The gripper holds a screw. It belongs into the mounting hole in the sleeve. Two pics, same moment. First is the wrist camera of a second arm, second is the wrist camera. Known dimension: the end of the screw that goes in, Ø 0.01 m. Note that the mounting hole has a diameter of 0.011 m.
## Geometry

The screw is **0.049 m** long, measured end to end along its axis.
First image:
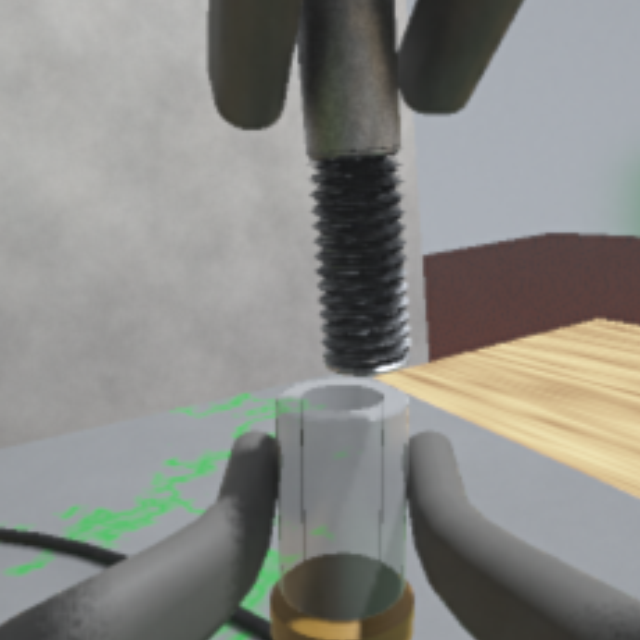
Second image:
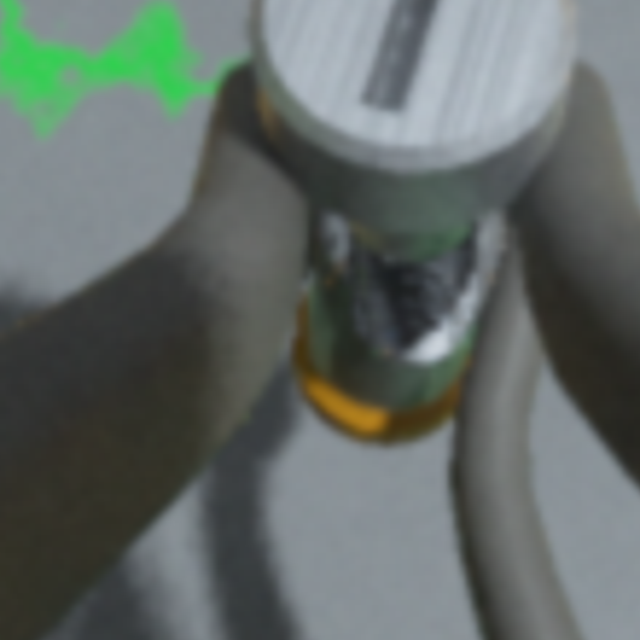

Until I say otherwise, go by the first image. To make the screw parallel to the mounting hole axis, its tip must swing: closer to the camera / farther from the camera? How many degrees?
Closer, 3°

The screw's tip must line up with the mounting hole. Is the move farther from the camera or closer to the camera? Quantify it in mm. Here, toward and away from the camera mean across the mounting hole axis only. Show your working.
The first image: tip at (367, 362), mounting hole at (342, 397)
The second image: tip at (412, 310), mounting hole at (410, 218)
Let g be the gap along the axis, d the offset away from the first image's camera, and s the offset to the right in the first image
s ≈ 3.0 mm
In the first image it looks 3.9 mm out along the axis: 0.95 g + 0.32 d - 0.01 s = 3.9
In the second image it looks -7.4 mm out along the axis: 0.43 g + 0.9 d - 0.11 s = -7.4
Solving: g = 8.1 mm, d = -11.7 mm
Final answer: Farther, 11.7 mm

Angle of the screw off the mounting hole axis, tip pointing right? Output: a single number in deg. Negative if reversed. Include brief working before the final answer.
Tip at (367, 362)
30 mm back along its center line: (348, 75)
If it were straight, that would be at (370, 75)
The difference has a component of 21.9 px left
At about 10.07 px/mm, that's 21.9 / 10.07 = 2.2 mm
Its rear end leans asin(2.2 / 30) = 4° that way, so its tip points right
Final answer: 4
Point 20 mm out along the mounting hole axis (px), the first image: (342, 243)
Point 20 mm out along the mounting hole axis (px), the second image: (430, 113)
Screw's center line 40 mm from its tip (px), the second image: (412, 82)
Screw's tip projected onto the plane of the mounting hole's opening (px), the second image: (405, 345)
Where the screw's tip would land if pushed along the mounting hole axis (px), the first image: (366, 429)
